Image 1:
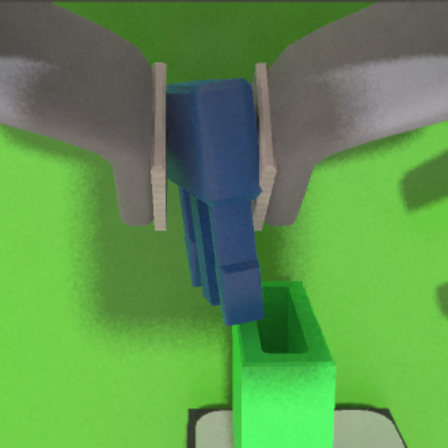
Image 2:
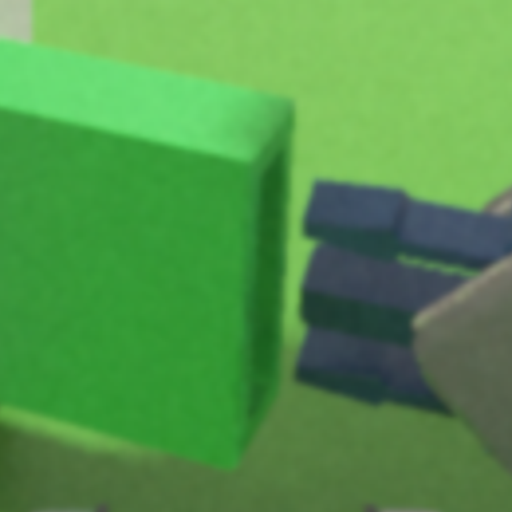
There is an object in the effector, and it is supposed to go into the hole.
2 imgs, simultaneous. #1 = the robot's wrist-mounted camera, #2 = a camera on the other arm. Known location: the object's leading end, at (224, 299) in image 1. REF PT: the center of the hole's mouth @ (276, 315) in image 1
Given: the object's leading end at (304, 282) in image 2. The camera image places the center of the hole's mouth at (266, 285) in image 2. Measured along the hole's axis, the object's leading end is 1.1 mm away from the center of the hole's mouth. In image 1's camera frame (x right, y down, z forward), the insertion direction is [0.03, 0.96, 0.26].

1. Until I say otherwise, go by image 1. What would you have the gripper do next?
Swing the object's tail end 6.7° to the right, pivoting on its leading end. Roll it 14.7° clockwise, as seen from its tail end. Shift the object 8 mm to the right and 4 mm nearer to the camera. Then guide it straight in.

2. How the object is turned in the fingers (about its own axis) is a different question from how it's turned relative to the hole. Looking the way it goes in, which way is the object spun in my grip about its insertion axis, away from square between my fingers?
Counterclockwise

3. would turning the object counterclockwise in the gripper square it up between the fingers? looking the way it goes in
no
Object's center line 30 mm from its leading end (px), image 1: (200, 109)
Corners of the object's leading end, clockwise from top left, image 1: (191, 283), (222, 277), (265, 318), (227, 326)
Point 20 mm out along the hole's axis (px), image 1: (278, 187)
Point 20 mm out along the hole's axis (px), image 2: (487, 339)
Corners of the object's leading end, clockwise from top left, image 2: (315, 175), (307, 338), (293, 384), (301, 220)
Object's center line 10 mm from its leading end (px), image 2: (409, 304)
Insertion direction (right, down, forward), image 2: [-0.93, -0.15, 0.33]
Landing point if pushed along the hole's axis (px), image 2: (292, 279)
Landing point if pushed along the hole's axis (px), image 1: (224, 306)

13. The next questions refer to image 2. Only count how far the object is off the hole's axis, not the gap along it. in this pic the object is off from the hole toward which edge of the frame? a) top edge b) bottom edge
a

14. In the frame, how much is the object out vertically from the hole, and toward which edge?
1 mm, toward the top edge
